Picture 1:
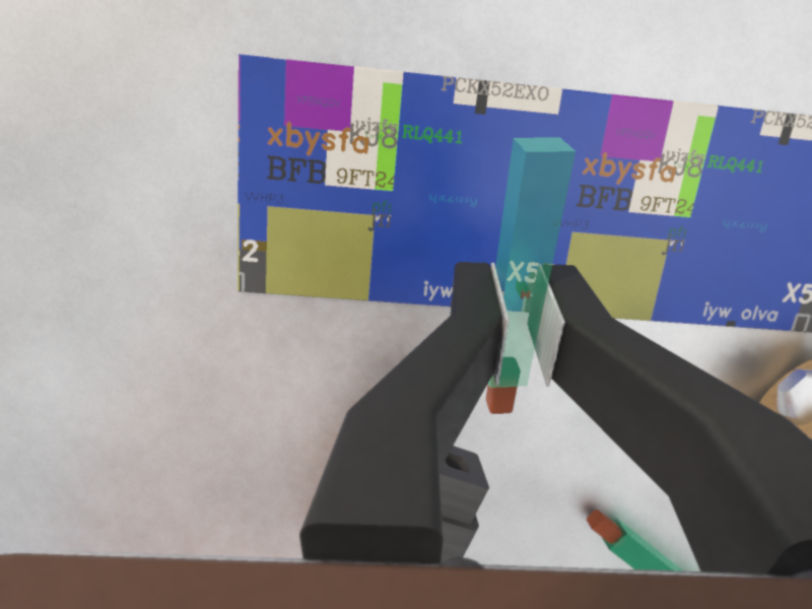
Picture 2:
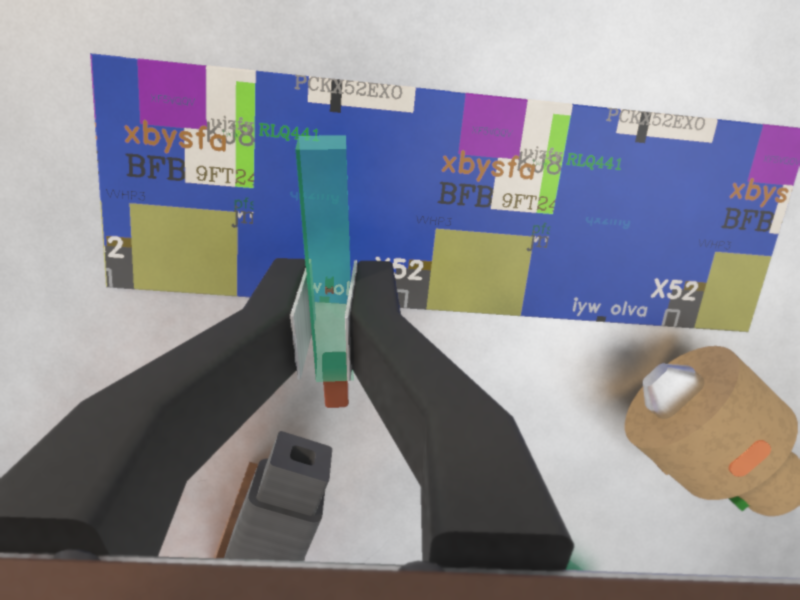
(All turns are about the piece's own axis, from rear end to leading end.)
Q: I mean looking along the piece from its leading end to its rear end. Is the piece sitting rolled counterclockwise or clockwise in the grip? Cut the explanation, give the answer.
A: Clockwise

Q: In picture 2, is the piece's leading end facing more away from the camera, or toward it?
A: Away
